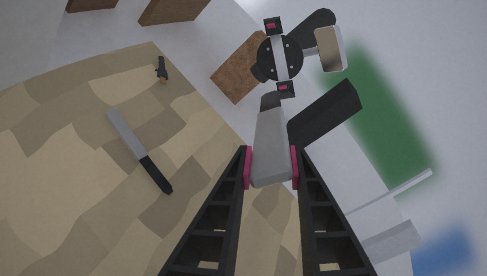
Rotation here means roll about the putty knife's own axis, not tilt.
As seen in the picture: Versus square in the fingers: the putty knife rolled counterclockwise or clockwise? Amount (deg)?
Counterclockwise, 18°

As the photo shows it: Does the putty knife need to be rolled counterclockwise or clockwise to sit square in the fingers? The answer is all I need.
Clockwise

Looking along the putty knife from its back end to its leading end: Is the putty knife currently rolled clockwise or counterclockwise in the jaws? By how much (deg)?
Counterclockwise, 18°
